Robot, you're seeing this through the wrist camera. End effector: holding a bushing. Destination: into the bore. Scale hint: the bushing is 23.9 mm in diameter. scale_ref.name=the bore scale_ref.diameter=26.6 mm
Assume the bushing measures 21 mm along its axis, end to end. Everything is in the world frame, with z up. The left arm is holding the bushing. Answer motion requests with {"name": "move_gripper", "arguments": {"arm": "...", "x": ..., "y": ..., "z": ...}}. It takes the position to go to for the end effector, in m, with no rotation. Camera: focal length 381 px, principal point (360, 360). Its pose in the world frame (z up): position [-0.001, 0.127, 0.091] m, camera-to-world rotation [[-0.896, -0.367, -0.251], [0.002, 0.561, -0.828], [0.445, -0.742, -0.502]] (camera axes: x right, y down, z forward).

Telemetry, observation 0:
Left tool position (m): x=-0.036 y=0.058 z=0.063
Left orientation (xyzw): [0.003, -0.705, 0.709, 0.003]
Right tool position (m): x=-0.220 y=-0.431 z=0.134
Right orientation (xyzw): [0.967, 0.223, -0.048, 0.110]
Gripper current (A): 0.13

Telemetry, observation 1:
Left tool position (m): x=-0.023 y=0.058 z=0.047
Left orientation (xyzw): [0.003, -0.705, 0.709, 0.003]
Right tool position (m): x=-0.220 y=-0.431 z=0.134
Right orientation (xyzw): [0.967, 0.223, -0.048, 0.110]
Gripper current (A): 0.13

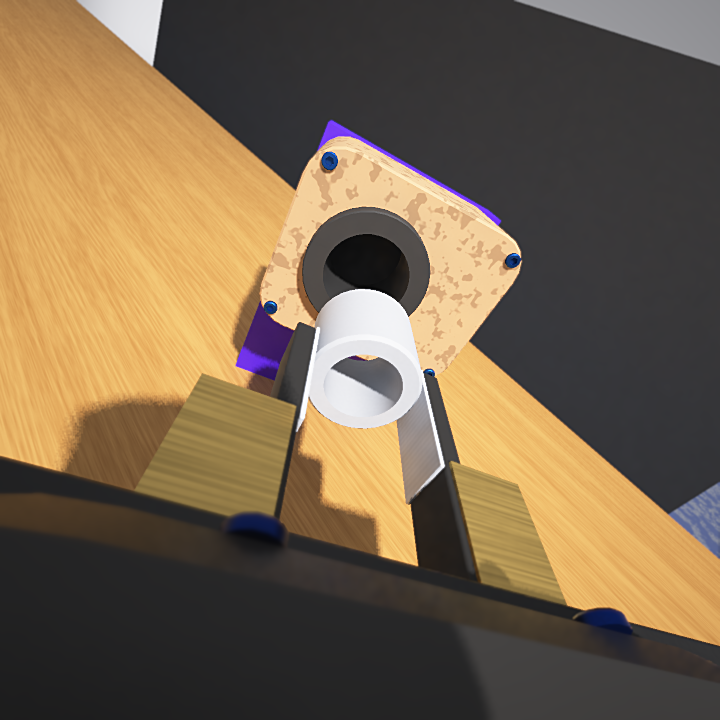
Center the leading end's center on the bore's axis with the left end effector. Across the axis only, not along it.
{"name": "move_gripper", "arguments": {"arm": "left", "x": -0.023, "y": 0.058, "z": 0.050}}

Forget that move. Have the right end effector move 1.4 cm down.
{"name": "move_gripper", "arguments": {"arm": "right", "x": -0.220, "y": -0.431, "z": 0.120}}
